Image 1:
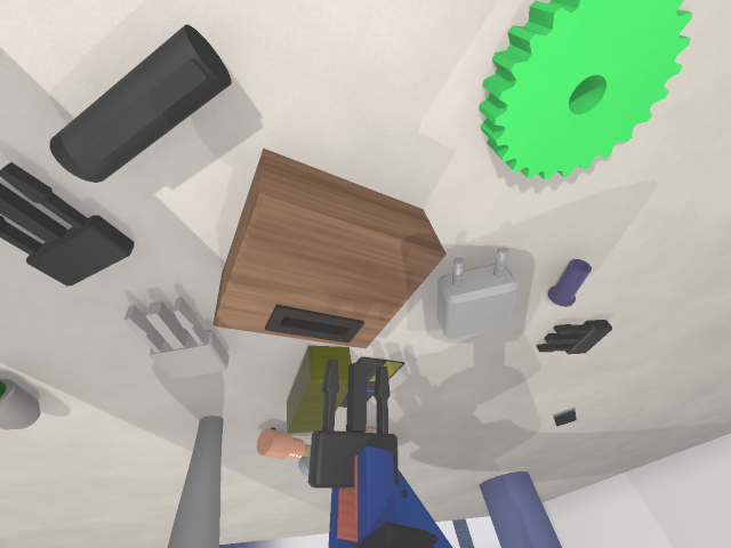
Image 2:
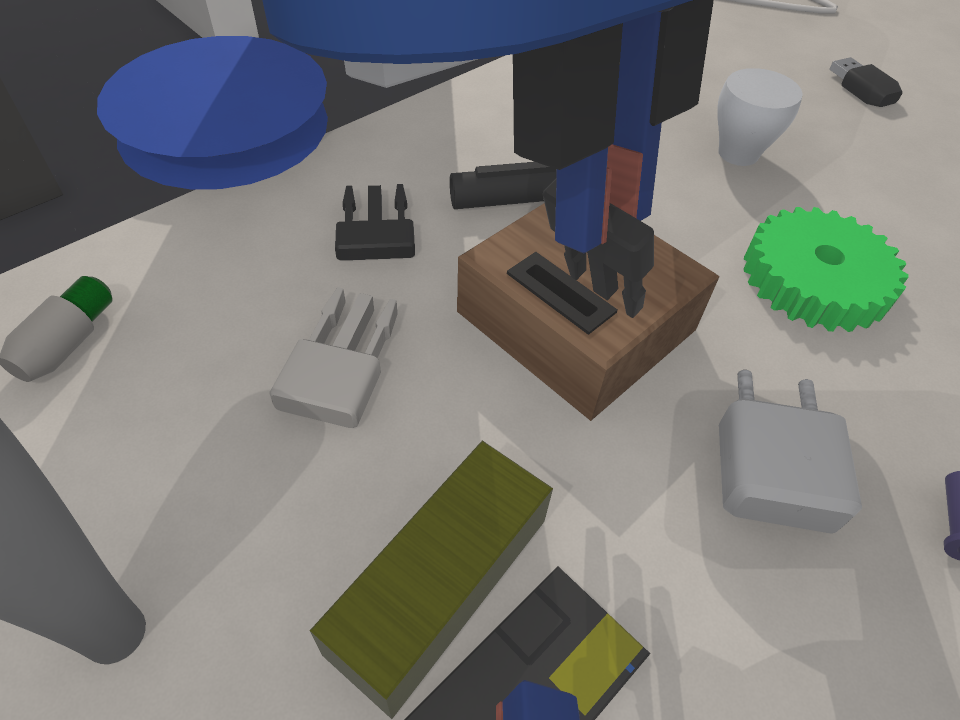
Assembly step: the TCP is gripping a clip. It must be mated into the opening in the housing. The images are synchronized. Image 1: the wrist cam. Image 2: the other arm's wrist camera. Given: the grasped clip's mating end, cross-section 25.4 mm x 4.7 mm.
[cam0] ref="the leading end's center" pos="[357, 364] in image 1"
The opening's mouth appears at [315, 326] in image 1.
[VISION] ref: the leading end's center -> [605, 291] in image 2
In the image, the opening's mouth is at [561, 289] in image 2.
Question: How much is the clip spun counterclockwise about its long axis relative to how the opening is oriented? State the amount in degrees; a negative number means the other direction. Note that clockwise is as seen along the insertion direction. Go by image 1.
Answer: 1
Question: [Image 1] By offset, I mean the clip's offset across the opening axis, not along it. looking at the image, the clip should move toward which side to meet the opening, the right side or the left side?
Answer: the left side
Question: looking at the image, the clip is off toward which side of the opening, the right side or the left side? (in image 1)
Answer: the right side
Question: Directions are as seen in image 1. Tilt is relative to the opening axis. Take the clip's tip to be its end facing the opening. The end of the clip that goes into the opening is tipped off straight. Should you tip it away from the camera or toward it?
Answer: away
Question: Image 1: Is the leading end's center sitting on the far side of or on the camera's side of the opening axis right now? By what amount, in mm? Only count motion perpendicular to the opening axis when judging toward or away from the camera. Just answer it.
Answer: 9 mm to the far side
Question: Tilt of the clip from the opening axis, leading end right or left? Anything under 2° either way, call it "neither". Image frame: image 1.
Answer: Right
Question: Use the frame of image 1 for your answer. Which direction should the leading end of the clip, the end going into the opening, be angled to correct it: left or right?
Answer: left
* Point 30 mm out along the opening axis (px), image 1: [323, 406]
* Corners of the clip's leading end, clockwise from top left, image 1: [326, 361], [331, 358], [387, 366], [381, 369]
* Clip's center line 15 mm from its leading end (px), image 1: [356, 408]
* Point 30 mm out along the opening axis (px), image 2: [575, 212]
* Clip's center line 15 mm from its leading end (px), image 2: [602, 262]
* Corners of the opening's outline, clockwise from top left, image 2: [524, 271], [536, 263], [599, 308], [587, 317]
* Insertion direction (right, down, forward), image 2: [-0.03, 0.62, 0.79]
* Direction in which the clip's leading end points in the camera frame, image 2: [0.24, 0.41, 0.88]
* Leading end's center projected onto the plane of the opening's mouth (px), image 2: [598, 320]
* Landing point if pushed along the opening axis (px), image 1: [352, 335]
